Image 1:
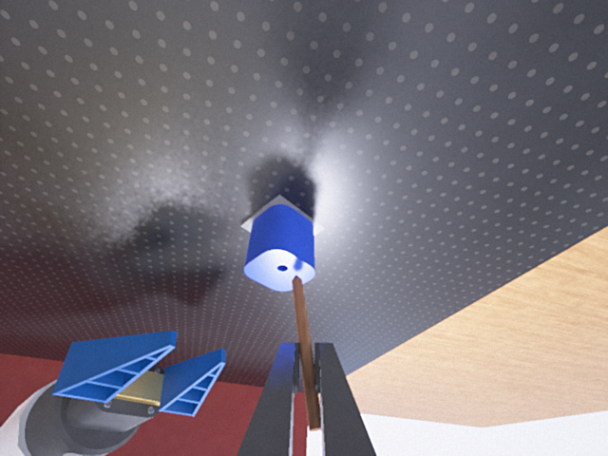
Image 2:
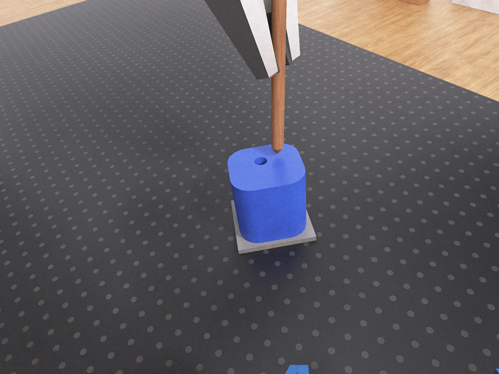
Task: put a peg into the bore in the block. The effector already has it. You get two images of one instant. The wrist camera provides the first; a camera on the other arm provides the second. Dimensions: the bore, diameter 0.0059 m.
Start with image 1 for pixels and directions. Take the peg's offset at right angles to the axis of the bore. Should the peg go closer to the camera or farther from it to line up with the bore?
Closer
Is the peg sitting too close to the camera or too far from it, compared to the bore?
Too far
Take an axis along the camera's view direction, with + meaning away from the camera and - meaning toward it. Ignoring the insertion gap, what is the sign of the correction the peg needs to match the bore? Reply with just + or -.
-
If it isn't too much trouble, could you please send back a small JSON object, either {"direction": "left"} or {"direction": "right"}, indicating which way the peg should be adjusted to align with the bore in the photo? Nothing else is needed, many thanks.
{"direction": "left"}
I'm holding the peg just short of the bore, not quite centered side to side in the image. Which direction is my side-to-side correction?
Leftward.
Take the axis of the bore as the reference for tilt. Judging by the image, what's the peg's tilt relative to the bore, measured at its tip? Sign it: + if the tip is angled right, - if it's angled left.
-7°
